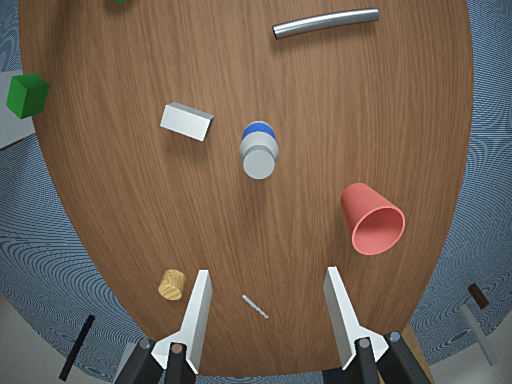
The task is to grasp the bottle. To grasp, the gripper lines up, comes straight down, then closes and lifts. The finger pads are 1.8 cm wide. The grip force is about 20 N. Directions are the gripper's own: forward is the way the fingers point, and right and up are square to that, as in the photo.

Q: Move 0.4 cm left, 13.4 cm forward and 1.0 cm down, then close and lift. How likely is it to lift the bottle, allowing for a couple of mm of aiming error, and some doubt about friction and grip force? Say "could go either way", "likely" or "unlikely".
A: unlikely
